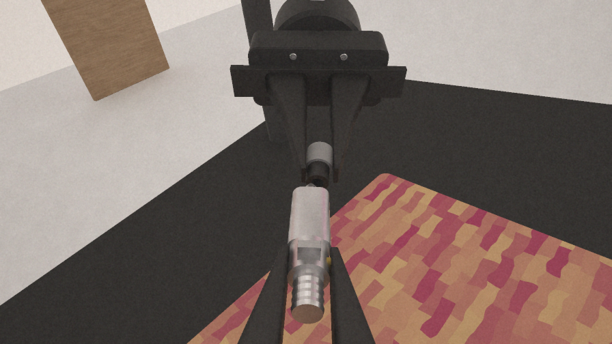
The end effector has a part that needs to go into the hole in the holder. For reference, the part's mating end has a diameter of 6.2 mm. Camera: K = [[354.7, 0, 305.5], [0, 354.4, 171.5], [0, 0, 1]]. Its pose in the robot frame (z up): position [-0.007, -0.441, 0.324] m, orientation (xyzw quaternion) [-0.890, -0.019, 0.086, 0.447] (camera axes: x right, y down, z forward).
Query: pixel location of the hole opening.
(317,183)
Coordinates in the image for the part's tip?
(311,185)
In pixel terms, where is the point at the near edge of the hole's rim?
(317,178)
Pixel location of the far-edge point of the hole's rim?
(316,187)
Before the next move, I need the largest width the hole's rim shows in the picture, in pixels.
13 px
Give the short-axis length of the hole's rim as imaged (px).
9 px
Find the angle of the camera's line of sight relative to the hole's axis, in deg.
47 degrees
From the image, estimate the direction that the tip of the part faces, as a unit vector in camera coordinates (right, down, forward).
[0.03, -0.54, 0.84]
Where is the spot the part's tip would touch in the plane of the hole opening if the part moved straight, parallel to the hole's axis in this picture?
(311,180)
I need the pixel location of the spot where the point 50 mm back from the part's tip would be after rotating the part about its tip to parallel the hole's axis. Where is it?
(300,277)
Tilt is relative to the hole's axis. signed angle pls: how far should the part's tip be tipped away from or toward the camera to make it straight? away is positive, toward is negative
-13°
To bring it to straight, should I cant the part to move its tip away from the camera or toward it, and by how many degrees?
Tip toward the camera, 13°
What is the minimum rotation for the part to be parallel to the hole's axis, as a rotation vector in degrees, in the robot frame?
[12, 1, -5]
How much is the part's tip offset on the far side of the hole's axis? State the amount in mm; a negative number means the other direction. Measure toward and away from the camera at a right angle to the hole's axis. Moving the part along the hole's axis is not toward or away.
-1.9
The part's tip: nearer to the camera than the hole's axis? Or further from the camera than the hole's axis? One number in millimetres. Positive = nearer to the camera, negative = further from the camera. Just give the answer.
1.9
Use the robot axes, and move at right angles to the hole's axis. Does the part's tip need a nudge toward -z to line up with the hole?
Yes
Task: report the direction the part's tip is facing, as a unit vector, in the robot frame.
[-0.09, 0.99, -0.06]
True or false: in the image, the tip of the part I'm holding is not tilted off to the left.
False
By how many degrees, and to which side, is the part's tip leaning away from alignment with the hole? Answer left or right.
3 degrees, left
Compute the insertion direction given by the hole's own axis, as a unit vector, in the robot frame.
[0.00, 0.99, 0.14]
